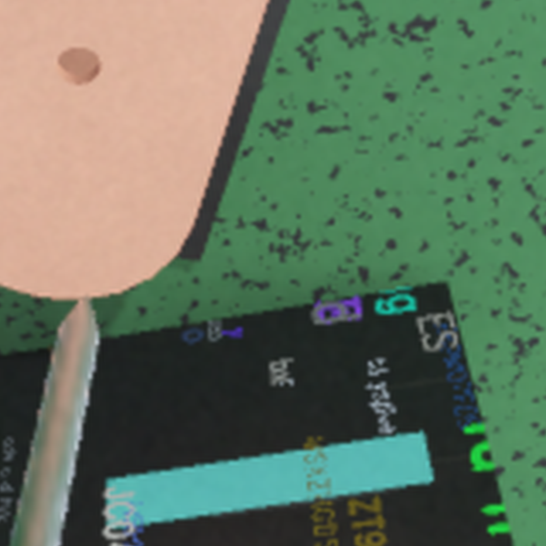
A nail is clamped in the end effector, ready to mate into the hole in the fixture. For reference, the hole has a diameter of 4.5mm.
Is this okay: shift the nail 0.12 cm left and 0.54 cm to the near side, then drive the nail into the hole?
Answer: Not yet. Swing the nail's tail end 7° right, pivoting on its tip. Then make that move, and guide it straight in.
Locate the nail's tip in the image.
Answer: (86, 296)
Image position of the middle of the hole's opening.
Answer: (78, 66)
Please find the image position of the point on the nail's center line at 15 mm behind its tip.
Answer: (62, 409)
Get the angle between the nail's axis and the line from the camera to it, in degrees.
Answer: 39
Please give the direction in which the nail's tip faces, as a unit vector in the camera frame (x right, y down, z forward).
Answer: [0.16, -0.56, 0.81]
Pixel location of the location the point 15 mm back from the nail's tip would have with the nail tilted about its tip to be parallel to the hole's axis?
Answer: (84, 414)
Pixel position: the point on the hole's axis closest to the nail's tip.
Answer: (74, 248)
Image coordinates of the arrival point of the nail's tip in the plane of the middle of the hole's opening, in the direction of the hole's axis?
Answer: (88, 110)
